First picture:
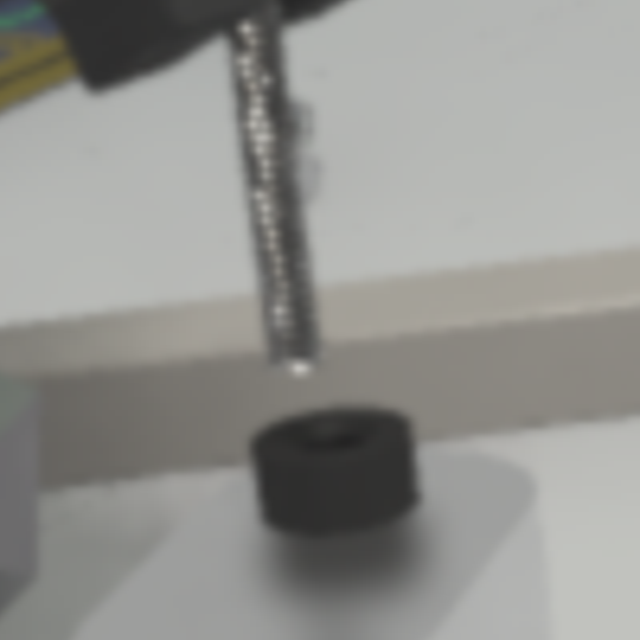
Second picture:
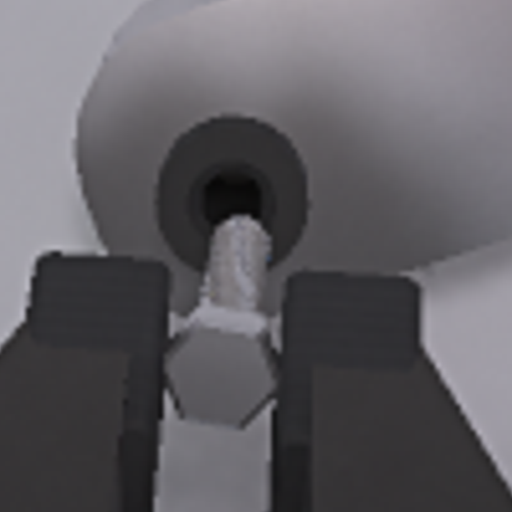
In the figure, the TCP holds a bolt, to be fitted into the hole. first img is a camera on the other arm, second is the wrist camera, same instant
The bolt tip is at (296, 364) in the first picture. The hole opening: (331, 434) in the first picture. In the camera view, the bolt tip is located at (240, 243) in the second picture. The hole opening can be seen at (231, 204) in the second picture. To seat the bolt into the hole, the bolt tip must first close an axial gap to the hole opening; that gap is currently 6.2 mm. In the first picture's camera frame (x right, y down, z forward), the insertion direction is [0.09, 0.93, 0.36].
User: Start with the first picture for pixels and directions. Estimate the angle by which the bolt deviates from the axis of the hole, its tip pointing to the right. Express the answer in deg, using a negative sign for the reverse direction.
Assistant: 0

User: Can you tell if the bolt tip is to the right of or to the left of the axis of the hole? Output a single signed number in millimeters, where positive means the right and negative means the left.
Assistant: -2.1

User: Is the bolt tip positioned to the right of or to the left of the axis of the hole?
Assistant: left

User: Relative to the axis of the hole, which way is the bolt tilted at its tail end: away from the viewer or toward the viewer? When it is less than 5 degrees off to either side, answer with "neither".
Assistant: neither
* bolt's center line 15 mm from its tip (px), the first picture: (273, 187)
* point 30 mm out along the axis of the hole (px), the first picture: (287, 82)
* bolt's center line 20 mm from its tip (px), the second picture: (230, 309)
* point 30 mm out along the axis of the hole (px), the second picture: (225, 289)
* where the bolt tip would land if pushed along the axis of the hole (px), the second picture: (241, 227)
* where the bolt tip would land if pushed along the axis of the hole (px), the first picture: (305, 435)
